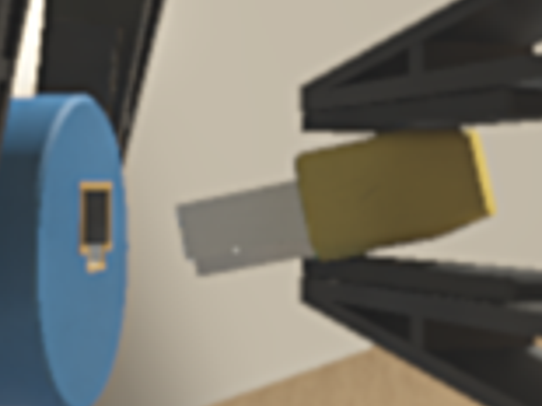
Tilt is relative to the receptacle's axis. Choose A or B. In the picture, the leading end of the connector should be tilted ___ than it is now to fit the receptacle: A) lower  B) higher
B
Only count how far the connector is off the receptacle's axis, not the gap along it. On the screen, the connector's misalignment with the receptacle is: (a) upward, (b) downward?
(b) downward
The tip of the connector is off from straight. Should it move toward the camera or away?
toward
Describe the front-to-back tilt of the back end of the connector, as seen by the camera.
Leaning toward the camera
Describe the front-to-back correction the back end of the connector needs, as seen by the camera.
Leaning away from the camera
